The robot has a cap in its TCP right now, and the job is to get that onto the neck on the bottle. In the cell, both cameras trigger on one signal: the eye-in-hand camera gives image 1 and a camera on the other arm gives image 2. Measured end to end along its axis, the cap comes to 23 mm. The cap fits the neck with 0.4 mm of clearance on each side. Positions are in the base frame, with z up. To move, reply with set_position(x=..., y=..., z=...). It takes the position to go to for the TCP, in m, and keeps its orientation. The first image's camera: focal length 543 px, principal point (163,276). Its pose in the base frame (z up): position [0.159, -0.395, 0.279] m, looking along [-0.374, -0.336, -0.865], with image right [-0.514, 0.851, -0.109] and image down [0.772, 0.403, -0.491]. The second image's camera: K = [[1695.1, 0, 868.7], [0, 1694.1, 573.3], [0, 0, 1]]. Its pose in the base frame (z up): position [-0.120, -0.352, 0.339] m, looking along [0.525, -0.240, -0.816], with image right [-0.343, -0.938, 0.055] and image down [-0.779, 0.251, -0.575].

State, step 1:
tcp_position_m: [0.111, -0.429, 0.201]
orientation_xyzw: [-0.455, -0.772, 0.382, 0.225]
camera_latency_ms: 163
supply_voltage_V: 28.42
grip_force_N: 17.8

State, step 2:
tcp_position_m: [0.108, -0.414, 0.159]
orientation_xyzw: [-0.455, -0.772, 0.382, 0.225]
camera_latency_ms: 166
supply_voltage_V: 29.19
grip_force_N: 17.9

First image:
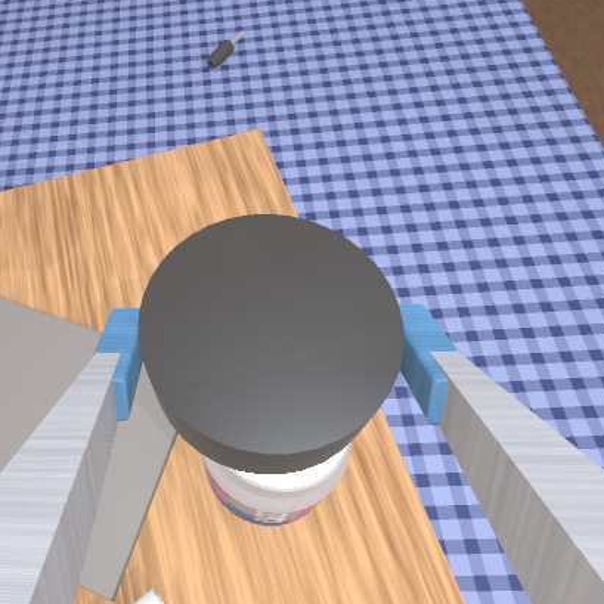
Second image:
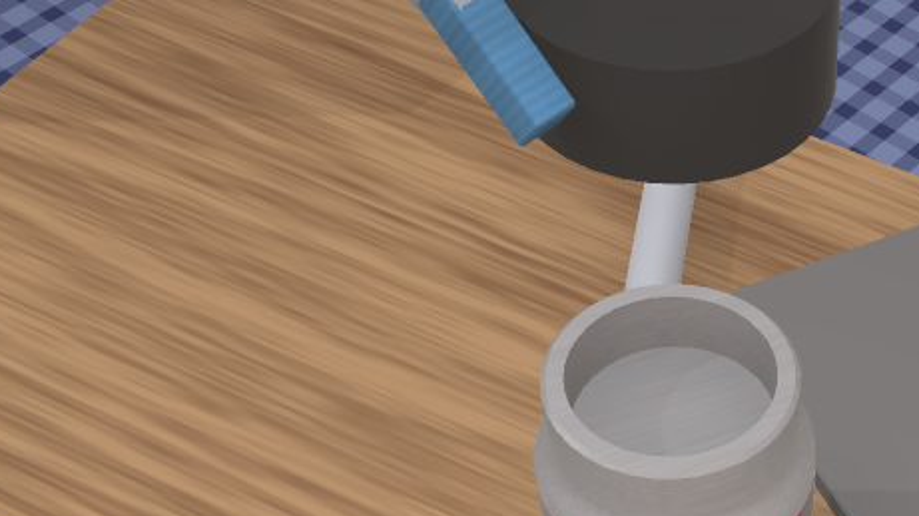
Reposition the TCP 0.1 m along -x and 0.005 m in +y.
set_position(x=0.008, y=-0.409, z=0.159)
